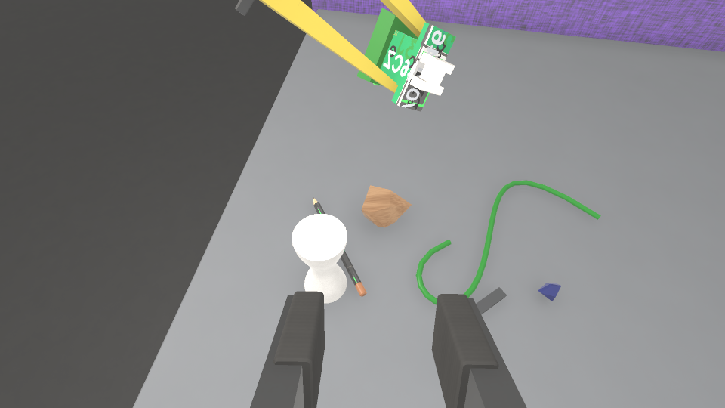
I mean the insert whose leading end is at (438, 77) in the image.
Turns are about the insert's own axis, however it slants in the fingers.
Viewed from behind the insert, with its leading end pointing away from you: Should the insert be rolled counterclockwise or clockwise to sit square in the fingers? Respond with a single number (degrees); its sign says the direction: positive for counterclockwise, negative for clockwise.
18
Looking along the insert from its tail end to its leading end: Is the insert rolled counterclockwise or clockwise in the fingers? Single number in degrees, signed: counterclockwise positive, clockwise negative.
-18
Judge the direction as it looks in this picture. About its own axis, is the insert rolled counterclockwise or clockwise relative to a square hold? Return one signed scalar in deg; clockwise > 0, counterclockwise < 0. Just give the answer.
-18
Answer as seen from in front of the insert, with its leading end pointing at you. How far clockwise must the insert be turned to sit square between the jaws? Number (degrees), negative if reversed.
18
